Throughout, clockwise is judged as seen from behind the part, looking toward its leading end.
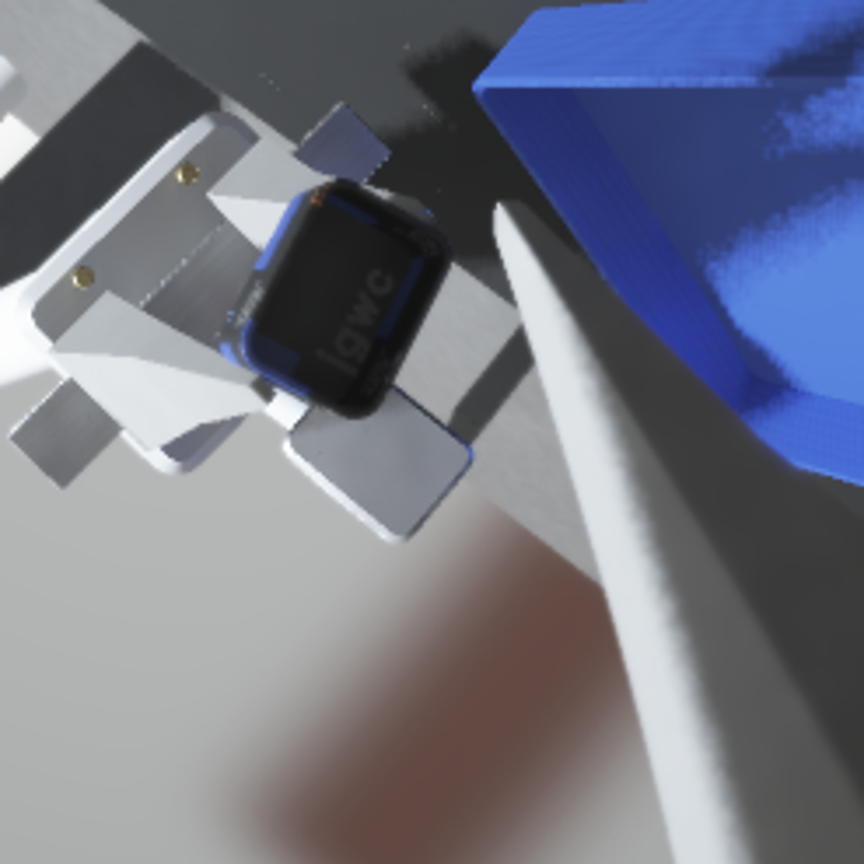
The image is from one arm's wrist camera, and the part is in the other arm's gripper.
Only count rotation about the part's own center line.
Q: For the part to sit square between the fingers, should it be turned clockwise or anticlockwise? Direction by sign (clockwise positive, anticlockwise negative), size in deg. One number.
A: -16
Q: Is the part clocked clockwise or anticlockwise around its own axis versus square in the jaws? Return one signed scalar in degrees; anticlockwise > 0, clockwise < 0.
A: -16
